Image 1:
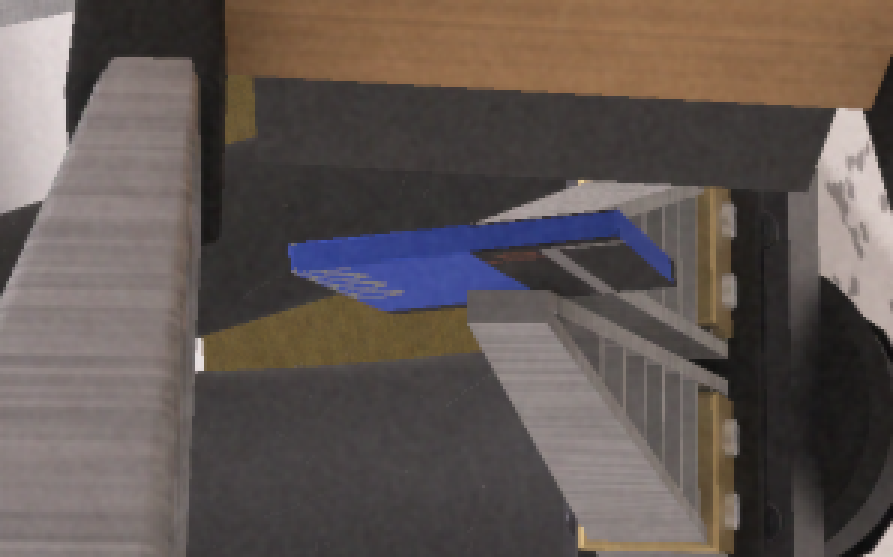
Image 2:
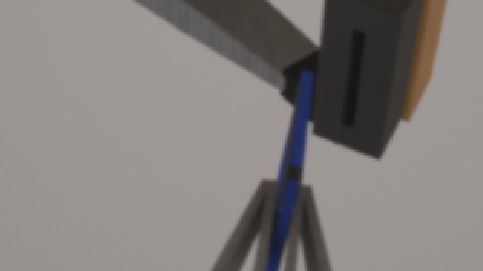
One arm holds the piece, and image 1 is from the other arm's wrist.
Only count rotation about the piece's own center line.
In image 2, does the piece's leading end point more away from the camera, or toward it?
Away

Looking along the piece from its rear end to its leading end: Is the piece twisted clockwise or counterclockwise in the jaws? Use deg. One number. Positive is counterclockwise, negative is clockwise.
-5

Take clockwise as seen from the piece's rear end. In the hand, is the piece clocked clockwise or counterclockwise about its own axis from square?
Clockwise
